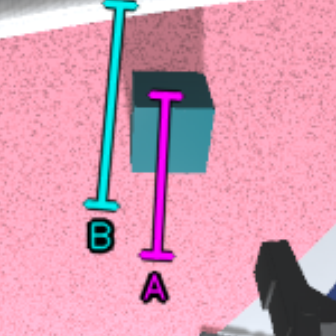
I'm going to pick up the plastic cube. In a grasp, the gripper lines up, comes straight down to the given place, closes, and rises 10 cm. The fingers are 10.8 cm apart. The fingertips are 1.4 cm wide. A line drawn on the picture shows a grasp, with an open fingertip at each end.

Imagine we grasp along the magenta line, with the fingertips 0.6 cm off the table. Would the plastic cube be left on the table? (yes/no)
yes
